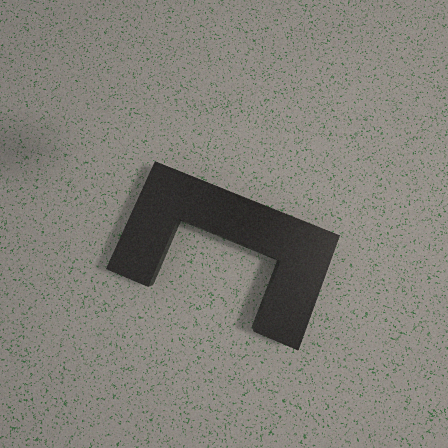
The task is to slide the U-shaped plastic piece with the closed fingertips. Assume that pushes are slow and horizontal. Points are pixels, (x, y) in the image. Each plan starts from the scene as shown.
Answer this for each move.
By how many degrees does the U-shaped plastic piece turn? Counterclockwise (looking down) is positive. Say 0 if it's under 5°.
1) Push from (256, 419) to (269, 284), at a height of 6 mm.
20
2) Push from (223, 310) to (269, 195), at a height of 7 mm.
26
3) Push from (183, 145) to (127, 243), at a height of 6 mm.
36
